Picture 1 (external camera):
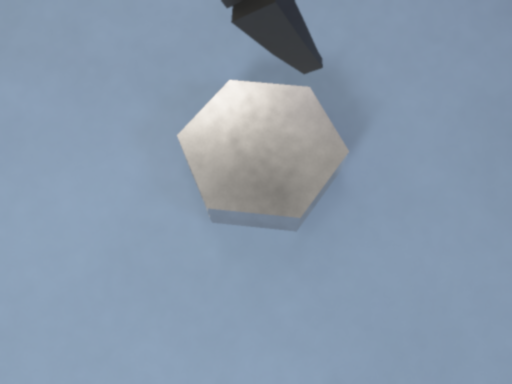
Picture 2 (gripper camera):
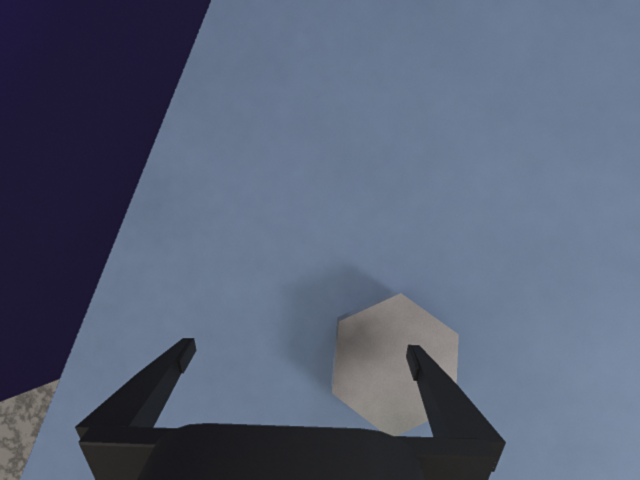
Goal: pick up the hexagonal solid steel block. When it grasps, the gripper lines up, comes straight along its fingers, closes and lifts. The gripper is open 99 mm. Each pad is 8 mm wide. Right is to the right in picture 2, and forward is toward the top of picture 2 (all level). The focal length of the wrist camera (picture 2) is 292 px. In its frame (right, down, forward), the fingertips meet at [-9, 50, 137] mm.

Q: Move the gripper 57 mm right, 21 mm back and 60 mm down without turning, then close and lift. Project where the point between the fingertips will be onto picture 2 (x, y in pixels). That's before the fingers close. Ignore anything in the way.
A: [393, 359]

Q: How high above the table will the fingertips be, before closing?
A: 11 mm

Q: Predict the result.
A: It's held firmly, and lifts cleanly.
